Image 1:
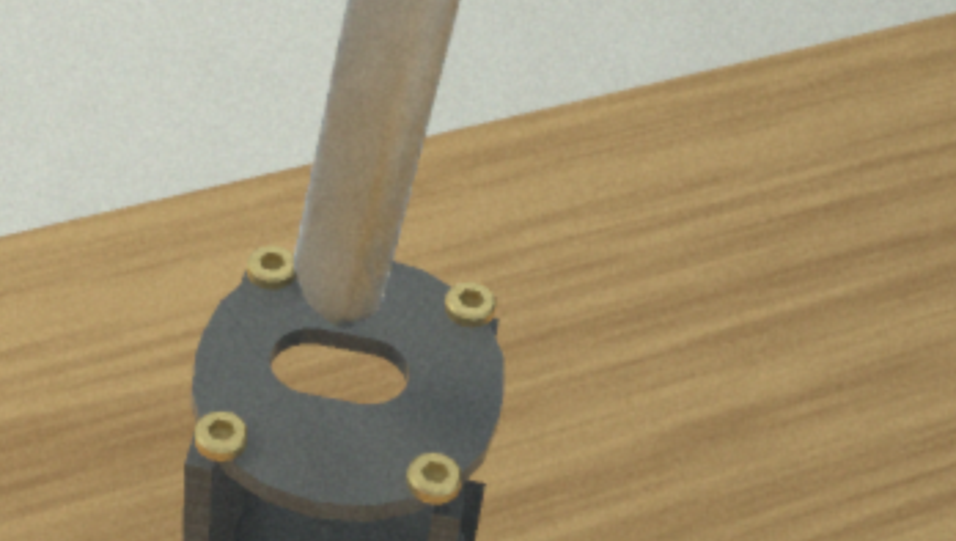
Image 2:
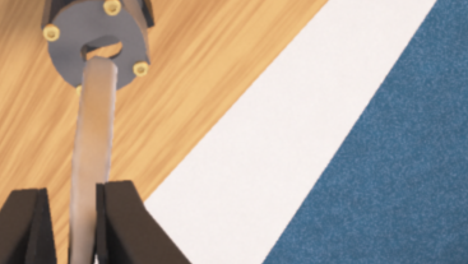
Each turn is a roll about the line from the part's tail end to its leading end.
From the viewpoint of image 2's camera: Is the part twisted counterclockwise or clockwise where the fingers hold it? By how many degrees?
clockwise, 14°
